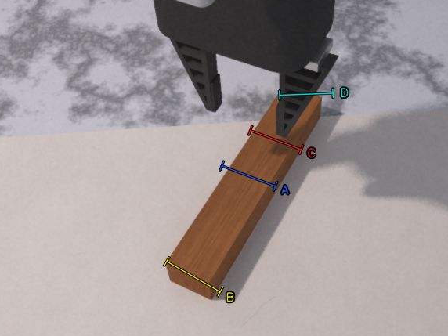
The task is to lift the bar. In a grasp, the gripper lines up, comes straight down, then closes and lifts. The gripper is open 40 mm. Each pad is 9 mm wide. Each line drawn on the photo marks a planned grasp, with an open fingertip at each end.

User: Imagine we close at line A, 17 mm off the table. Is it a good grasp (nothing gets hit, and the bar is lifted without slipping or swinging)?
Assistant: Yes
